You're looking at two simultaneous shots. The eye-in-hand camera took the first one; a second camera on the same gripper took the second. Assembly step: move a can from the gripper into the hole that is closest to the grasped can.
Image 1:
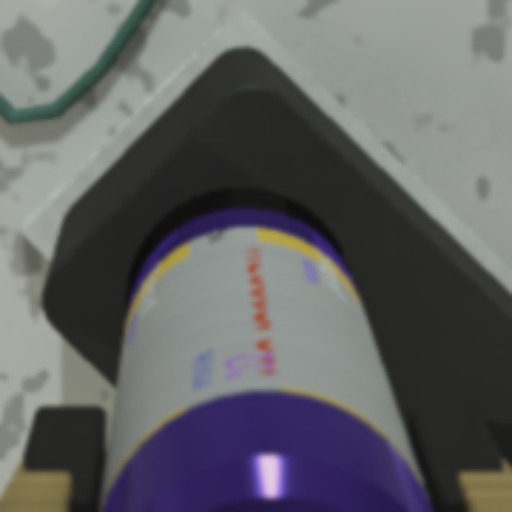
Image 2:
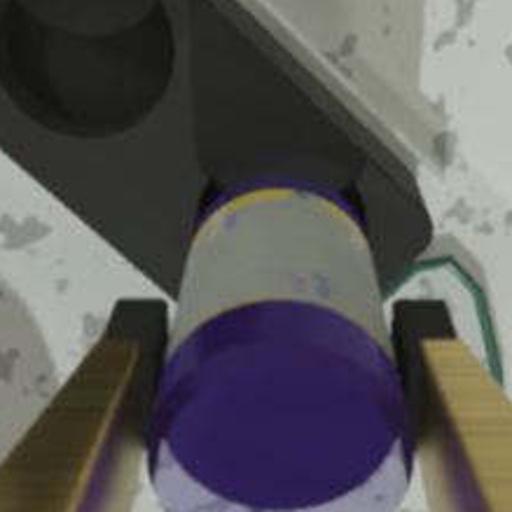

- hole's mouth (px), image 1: (240, 300)
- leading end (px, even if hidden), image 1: (244, 318)
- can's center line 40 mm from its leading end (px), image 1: (260, 501)
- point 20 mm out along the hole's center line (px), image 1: (249, 372)
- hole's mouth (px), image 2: (280, 231)
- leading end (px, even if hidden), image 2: (279, 254)
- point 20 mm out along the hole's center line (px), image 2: (278, 275)
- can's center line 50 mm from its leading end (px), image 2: (279, 414)
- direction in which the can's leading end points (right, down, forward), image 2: [0.03, -0.36, 0.93]
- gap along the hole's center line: 8.3 mm
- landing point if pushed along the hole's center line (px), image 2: (280, 237)
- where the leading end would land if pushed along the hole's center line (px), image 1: (240, 291)

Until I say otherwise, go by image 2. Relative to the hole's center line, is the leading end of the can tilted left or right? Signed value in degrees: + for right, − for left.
-1

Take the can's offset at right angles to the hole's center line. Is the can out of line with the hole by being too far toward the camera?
No

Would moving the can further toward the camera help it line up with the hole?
Yes

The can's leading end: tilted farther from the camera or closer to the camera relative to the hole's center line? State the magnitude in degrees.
closer, 1°
